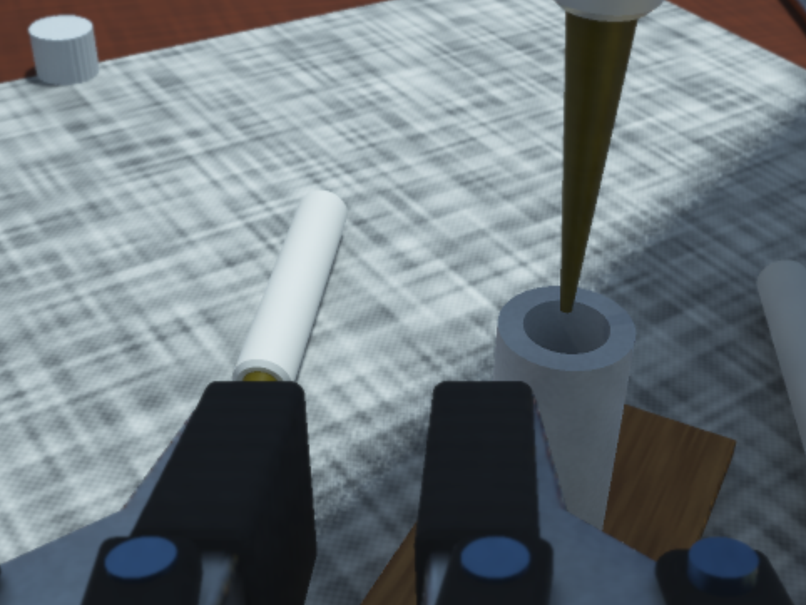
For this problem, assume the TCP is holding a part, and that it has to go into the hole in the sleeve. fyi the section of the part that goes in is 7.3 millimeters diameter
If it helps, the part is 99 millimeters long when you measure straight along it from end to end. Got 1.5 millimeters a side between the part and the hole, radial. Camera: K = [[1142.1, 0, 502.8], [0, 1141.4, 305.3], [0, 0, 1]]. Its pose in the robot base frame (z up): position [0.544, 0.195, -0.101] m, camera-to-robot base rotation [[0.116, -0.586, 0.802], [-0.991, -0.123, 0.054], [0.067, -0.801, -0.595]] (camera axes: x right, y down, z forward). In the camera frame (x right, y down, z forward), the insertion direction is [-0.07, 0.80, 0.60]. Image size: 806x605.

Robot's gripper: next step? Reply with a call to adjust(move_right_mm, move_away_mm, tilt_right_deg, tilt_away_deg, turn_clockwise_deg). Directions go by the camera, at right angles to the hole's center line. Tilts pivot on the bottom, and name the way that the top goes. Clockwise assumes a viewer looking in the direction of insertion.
adjust(0.3, 0.9, 0, 0, 0)

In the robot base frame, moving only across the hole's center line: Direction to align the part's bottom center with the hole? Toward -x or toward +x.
+x

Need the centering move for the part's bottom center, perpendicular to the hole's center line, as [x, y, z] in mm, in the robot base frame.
[0.9, -0.3, 0.0]

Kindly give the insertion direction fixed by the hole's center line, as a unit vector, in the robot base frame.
[0.00, 0.00, -1.00]

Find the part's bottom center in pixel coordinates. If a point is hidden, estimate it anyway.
(566, 309)

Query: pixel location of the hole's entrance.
(566, 326)

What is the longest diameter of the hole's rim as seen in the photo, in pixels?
88 px

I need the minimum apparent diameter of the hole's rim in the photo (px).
53 px

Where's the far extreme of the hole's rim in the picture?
(569, 300)

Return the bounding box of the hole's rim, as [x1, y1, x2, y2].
[522, 300, 610, 353]

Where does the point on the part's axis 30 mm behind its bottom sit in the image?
(595, 67)

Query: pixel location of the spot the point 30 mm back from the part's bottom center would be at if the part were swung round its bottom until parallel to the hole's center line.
(596, 68)

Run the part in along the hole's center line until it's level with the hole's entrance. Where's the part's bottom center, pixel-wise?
(563, 330)
